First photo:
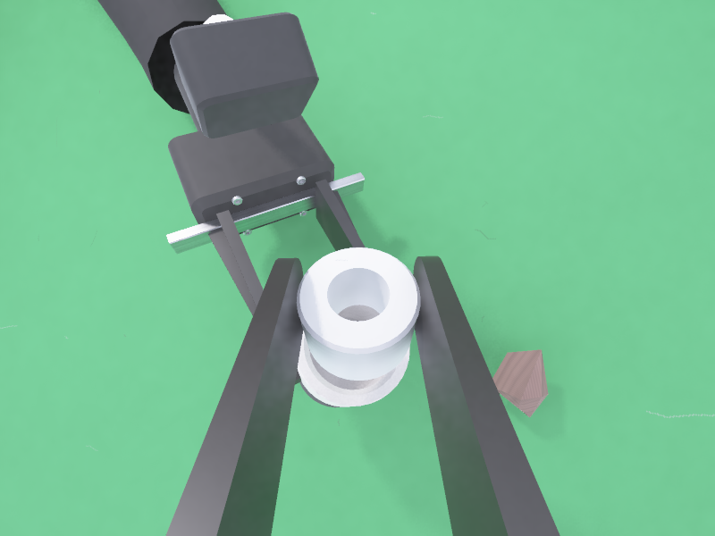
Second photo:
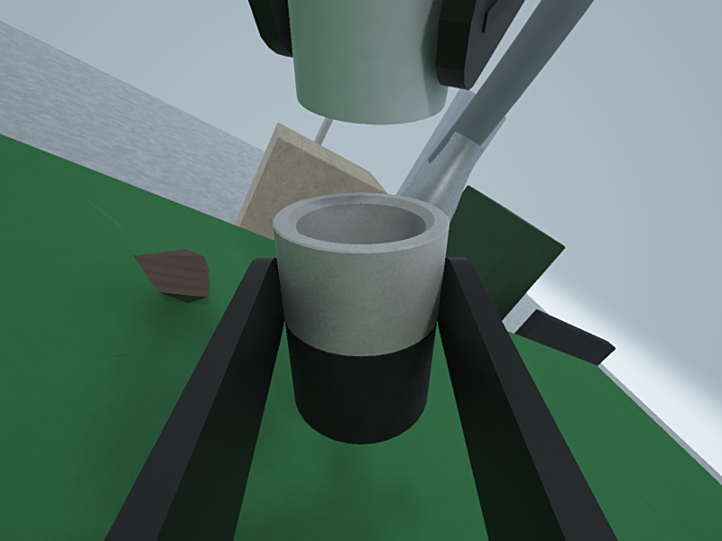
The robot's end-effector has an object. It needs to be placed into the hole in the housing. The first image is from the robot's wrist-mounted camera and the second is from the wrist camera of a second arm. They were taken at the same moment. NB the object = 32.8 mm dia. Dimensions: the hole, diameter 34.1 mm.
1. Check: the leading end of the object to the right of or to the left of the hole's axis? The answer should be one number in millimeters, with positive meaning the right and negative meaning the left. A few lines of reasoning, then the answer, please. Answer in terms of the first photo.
Leading end at [358, 327], hole at [353, 342]
Gap along the axis ≈ 28.0 mm
Pushed straight in, it lands at [347, 344]
Its miss has a component of 5.9 px to the left
Scale that way ≈ 2.57 px/mm
Offset = 5.9 / 2.57 = 2.3 mm
=> -2.3

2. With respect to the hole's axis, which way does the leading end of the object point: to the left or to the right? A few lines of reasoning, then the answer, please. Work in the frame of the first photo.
Leading end at [358, 327]
20 mm back along its center line: [358, 293]
If it were straight, that would be at [371, 310]
The difference has a component of 11.9 px to the left
At about 3.79 px/mm, that's 11.9 / 3.79 = 3.1 mm
Its rear end leans asin(3.1 / 20) = 9° that way, so its leading end points to the right
=> right

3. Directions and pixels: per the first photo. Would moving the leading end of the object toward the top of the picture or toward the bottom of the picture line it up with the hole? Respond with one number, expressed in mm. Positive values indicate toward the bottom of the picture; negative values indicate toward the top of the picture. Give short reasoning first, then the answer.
Leading end at [358, 327], hole at [353, 342]
Gap along the axis ≈ 28.0 mm
Pushed straight in, it lands at [347, 344]
Its miss has a component of 1.3 px toward the bottom of the picture
Scale that way ≈ 2.61 px/mm
Offset = 1.3 / 2.61 = 0.5 mm
=> -0.5

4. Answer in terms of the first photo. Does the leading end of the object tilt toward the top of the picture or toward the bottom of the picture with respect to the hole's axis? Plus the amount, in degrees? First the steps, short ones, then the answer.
Leading end at [358, 327]
20 mm back along its center line: [358, 293]
If it were straight, that would be at [371, 310]
The difference has a component of 17.3 px toward the top of the picture
At about 3.69 px/mm, that's 17.3 / 3.69 = 4.7 mm
Its rear end leans asin(4.7 / 20) = 14° that way, so its leading end points toward the bottom of the picture
=> 14 degrees down
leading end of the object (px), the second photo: [371, 95]
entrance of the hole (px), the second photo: [360, 215]
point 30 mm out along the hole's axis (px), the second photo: [360, 85]
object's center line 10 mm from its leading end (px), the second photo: [373, 42]
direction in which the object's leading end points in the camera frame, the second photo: [-0.03, 0.72, 0.70]
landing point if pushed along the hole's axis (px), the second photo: [369, 216]
